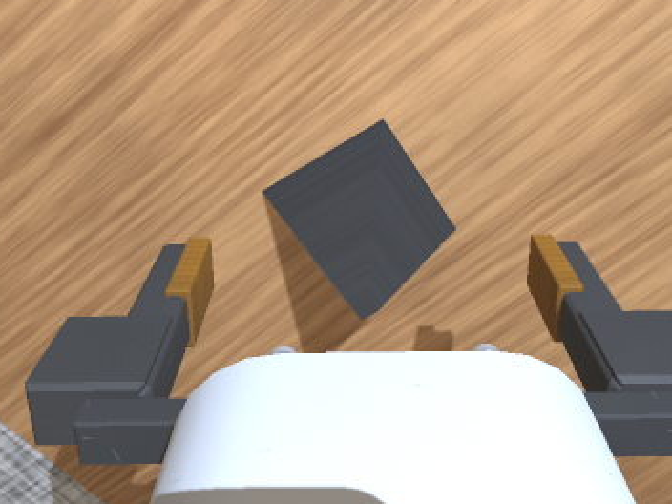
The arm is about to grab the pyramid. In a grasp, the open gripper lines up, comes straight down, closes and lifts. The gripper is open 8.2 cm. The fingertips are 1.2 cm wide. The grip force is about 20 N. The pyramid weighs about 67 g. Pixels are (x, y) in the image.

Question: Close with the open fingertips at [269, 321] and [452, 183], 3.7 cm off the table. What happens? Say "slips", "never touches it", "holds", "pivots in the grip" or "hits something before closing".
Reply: holds
